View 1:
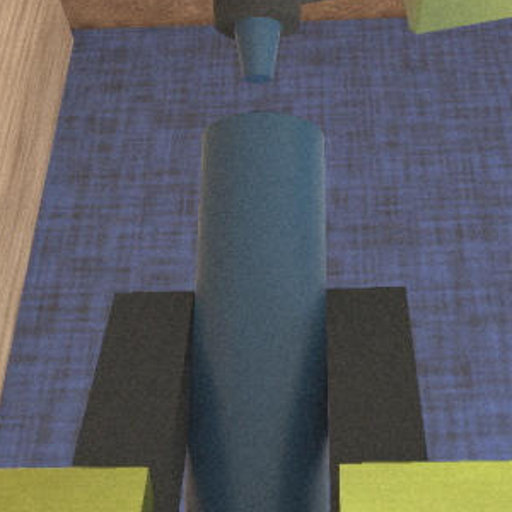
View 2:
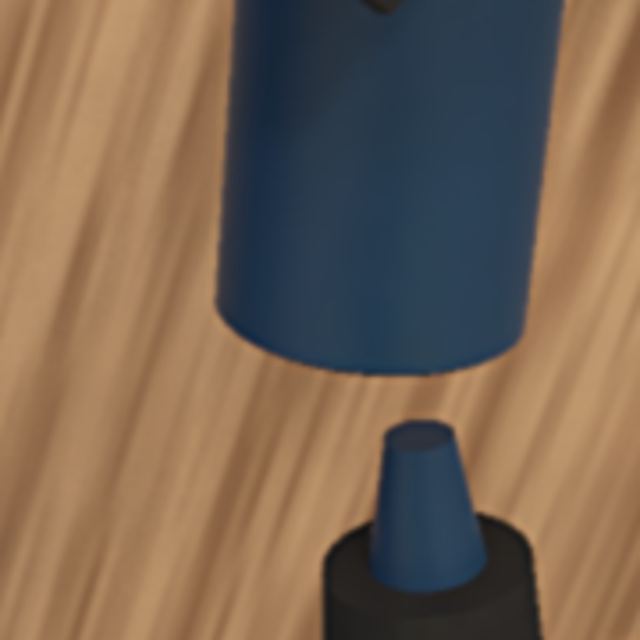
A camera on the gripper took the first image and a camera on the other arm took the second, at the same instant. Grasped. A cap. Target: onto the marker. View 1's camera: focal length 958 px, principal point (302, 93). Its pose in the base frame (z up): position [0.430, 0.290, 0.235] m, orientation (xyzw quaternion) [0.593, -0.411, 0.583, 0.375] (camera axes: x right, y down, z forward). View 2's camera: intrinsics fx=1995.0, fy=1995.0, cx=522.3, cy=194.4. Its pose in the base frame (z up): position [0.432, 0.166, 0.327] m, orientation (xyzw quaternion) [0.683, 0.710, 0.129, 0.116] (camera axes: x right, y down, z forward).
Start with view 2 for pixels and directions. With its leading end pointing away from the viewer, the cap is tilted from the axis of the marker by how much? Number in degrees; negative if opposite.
0
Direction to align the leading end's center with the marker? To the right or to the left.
Right
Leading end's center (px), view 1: (263, 136)
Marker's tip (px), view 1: (257, 79)
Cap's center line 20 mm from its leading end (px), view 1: (261, 272)
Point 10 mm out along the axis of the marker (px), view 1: (258, 146)
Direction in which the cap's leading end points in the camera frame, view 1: [0.00, -0.90, 0.45]
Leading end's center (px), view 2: (370, 313)
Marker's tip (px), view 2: (419, 435)
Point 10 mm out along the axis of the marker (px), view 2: (408, 275)
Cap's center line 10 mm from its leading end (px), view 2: (386, 144)
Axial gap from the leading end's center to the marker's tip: 8.0 mm
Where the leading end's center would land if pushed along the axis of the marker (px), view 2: (380, 441)
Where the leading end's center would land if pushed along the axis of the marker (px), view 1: (263, 83)
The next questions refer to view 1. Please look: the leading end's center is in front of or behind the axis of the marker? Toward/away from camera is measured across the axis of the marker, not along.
Behind
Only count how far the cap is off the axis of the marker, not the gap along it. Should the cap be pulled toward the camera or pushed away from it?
pulled
